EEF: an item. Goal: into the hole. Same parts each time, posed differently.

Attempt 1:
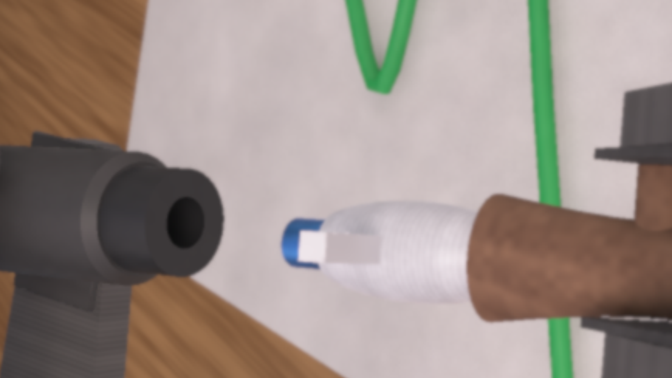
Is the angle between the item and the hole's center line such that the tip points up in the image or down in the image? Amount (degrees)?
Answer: 0°
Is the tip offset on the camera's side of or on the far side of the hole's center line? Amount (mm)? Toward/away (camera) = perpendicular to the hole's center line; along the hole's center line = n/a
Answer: camera's side, 3 mm
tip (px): (295, 242)

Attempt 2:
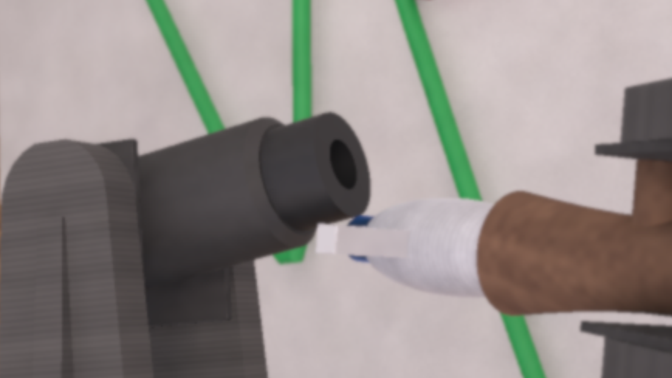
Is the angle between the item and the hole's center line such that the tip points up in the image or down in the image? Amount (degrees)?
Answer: up, 13°
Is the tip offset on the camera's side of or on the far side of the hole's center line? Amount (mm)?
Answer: camera's side, 4 mm
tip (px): (359, 238)

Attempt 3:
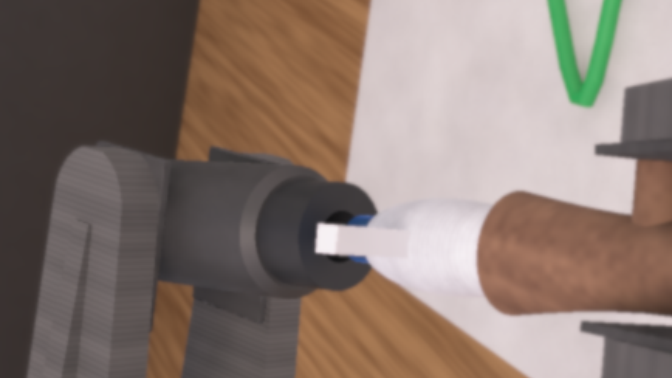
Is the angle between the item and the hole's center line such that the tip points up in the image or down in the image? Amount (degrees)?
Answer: 0°
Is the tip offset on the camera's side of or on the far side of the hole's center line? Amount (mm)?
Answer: 0 mm
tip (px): (359, 238)

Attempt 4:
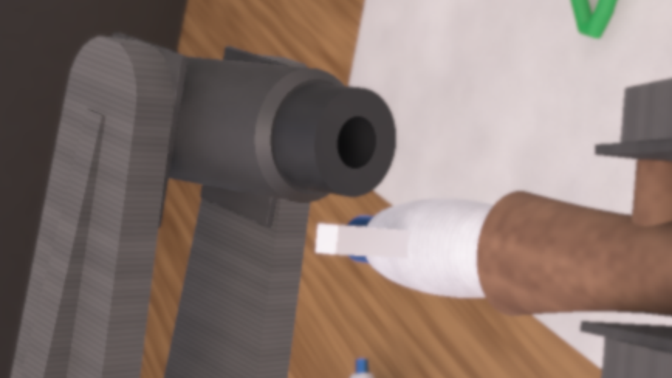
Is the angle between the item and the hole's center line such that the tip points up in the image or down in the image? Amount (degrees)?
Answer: down, 4°
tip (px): (359, 238)
